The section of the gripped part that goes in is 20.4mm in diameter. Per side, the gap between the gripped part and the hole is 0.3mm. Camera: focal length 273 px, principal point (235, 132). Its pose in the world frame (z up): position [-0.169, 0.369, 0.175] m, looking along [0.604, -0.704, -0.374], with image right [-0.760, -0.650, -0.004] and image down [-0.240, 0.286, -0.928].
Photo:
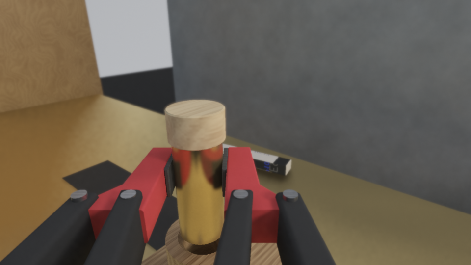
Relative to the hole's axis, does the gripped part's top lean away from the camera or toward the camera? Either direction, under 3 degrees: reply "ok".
ok
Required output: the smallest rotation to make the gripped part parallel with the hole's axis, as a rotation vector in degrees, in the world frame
[0, 0, 0]
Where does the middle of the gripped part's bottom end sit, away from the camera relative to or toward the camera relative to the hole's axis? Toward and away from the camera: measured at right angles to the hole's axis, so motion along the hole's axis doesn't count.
toward
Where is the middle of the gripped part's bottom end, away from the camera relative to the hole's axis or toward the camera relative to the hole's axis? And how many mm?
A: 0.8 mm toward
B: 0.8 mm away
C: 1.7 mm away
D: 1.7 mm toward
D
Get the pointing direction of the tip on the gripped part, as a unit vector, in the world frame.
[0.00, 0.00, -1.00]
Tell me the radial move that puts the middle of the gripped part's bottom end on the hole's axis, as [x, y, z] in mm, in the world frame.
[0.8, -1.7, 0.0]
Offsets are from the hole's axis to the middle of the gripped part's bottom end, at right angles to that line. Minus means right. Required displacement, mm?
-0.7 mm
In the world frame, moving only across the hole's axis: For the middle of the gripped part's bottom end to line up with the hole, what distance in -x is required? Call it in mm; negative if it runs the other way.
-0.8
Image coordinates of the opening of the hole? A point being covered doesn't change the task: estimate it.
(204, 234)
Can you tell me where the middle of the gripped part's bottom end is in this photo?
(202, 228)
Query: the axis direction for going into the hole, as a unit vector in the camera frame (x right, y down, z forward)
[0.00, 0.93, 0.37]
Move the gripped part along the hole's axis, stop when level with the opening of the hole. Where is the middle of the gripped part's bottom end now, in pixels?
(203, 237)
